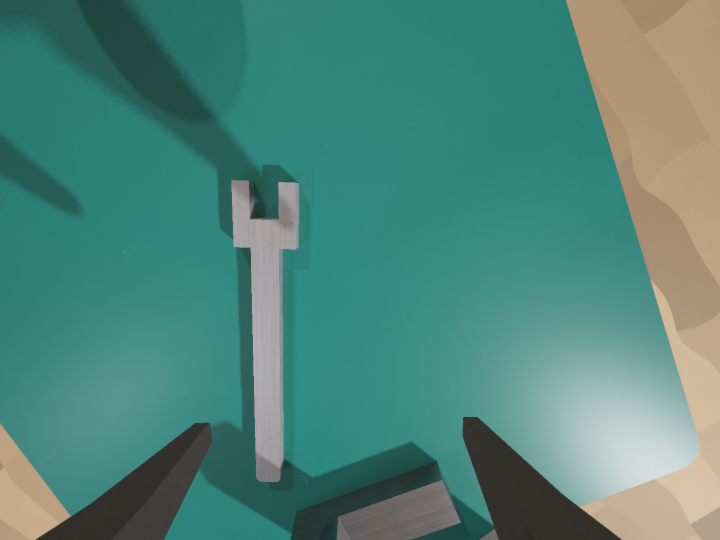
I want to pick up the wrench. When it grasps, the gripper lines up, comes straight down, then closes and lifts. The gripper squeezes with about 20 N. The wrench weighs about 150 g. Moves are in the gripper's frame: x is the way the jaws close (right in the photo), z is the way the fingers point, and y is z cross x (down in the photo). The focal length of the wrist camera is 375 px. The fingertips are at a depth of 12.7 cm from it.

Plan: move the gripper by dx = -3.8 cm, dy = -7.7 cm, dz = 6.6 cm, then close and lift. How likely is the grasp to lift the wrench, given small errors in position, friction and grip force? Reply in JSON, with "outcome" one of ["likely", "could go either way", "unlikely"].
{"outcome": "likely"}

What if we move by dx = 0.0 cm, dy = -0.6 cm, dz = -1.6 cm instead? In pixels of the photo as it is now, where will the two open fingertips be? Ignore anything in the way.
[187, 447] and [478, 441]

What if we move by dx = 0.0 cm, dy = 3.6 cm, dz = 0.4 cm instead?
[226, 508] and [456, 504]
